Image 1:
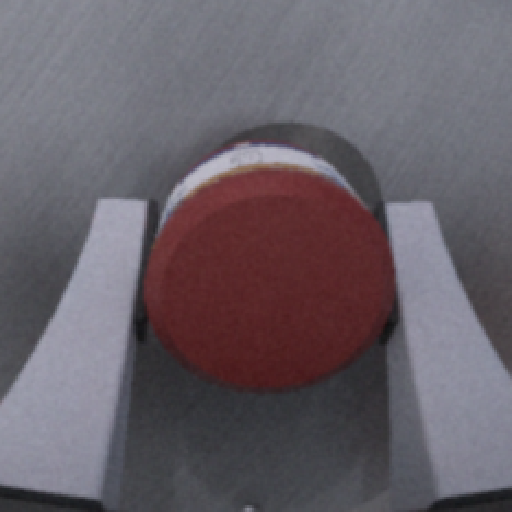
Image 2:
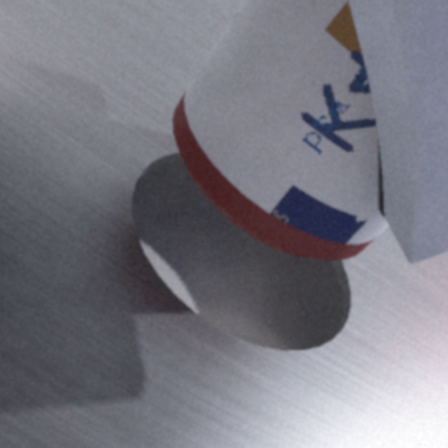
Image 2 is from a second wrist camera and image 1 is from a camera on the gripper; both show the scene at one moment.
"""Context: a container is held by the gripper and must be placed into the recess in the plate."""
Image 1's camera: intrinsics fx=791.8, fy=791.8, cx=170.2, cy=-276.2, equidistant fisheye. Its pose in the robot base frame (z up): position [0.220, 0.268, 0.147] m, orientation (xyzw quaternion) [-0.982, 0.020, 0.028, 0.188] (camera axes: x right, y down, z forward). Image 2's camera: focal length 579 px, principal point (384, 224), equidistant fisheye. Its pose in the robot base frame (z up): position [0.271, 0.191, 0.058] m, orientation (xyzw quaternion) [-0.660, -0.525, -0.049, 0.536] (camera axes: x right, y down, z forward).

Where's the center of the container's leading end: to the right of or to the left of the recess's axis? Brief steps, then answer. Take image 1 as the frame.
Leading end at (259, 226), recess at (284, 215)
Gap along the axis ≈ 7.2 mm
Pushed straight in, it lands at (257, 216)
Its miss has a component of 26.7 px to the left
Scale that way ≈ 6.17 px/mm
Offset = 26.7 / 6.17 = 4.3 mm
Answer: Left
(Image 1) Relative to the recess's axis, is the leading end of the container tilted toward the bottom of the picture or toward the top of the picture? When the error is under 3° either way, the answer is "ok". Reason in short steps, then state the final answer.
Leading end at (259, 226)
30 mm back along its center line: (270, 286)
If it were straight, that would be at (270, 286)
The difference has a component of 0.0 px toward the bottom of the picture
At about 7.43 px/mm, that's 0.0 / 7.43 = 0.0 mm
Its rear end leans asin(0.0 / 30) = 0° that way
Answer: ok
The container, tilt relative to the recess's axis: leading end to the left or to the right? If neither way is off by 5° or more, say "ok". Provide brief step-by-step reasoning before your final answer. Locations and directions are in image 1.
Leading end at (259, 226)
30 mm back along its center line: (270, 286)
If it were straight, that would be at (270, 286)
The difference has a component of 0.0 px to the left
At about 8.54 px/mm, that's 0.0 / 8.54 = 0.0 mm
Its rear end leans asin(0.0 / 30) = 0° that way
Answer: ok
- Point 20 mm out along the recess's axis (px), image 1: (294, 247)
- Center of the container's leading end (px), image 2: (269, 178)
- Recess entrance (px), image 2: (249, 241)
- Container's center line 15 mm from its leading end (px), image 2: (340, 88)
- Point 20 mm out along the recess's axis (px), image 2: (343, 126)
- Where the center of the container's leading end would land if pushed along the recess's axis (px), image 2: (240, 216)
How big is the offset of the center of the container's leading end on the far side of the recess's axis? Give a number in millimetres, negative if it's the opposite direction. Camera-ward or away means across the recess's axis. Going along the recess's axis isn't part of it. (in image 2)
+3.2
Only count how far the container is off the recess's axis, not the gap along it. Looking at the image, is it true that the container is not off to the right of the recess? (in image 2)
Yes
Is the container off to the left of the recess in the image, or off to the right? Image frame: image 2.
It's off to the left.
